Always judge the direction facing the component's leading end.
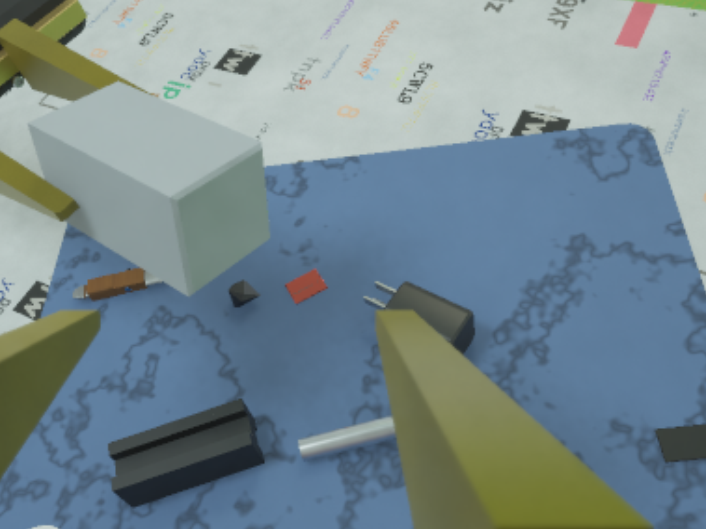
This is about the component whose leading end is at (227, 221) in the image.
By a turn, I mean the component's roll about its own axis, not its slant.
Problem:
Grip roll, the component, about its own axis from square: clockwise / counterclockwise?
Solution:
Clockwise

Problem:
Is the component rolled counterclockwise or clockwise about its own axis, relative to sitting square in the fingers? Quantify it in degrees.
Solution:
Clockwise, 17°
